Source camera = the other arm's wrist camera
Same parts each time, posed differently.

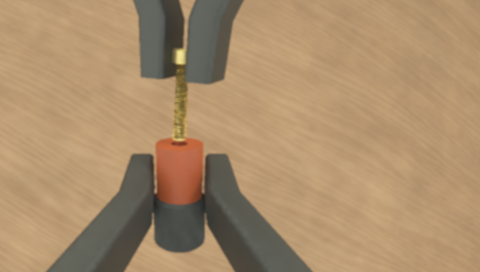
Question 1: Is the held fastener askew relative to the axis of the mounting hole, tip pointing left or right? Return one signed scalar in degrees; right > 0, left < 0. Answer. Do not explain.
-3
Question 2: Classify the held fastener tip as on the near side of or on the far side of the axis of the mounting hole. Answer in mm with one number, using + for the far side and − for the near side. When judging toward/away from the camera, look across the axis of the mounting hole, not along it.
-0.2
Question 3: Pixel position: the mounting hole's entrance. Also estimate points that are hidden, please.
[179, 143]

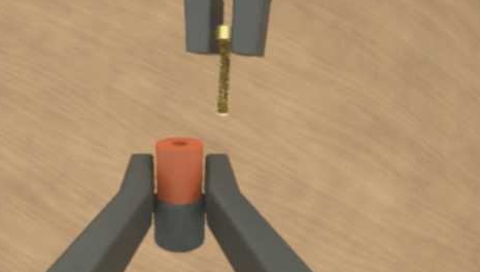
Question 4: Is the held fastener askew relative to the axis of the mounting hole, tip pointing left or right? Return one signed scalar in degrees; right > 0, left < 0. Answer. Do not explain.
-2
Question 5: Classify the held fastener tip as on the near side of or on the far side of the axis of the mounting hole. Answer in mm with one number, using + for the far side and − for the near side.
+4.0
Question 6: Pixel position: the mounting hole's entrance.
[179, 143]

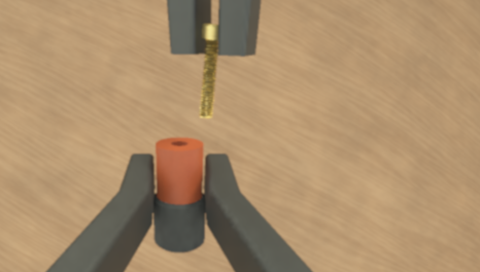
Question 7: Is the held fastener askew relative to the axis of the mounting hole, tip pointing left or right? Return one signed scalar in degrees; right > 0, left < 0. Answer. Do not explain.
-4
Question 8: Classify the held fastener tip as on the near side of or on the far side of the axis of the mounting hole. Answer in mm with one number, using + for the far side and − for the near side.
-1.3
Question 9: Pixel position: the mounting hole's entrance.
[179, 143]

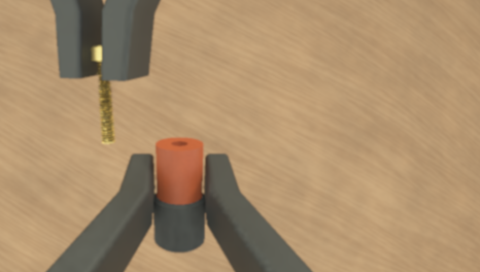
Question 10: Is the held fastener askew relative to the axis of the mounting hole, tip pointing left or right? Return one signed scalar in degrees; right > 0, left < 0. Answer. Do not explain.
+2
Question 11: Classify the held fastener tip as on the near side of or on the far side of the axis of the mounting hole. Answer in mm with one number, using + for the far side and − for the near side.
-8.7
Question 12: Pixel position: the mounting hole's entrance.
[179, 143]

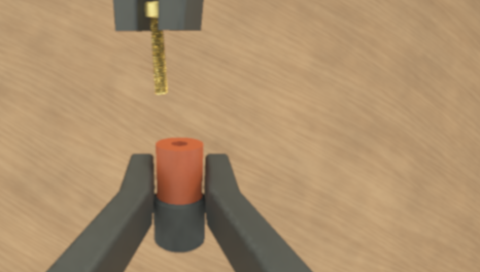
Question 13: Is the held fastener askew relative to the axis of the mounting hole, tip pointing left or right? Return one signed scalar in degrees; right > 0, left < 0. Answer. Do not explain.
+3
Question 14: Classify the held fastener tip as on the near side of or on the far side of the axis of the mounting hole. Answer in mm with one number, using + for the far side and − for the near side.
+1.8
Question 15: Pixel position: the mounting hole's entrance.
[179, 143]

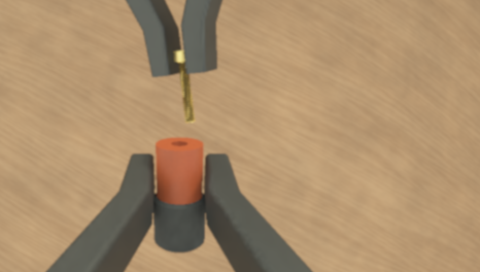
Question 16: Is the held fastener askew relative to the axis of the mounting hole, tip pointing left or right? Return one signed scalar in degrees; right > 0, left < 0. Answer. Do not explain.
+7
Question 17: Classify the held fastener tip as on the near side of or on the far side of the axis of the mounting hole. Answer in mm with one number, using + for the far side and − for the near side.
+34.5
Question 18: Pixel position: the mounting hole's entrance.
[179, 143]

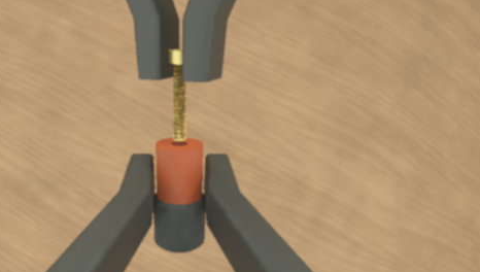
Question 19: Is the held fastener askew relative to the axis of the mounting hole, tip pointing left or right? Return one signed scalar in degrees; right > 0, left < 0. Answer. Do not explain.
0
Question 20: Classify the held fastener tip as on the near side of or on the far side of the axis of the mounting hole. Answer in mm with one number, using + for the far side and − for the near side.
0.0
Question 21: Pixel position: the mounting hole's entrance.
[179, 143]

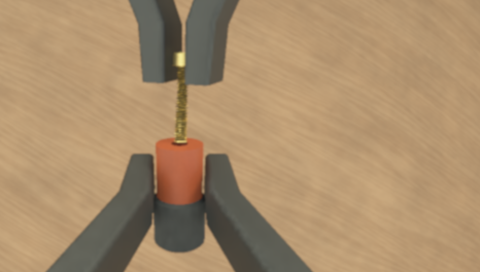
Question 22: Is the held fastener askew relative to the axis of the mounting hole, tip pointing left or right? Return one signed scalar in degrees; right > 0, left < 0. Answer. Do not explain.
-2
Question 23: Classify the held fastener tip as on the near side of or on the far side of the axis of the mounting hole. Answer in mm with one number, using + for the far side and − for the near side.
+1.3
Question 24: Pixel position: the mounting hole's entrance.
[179, 143]
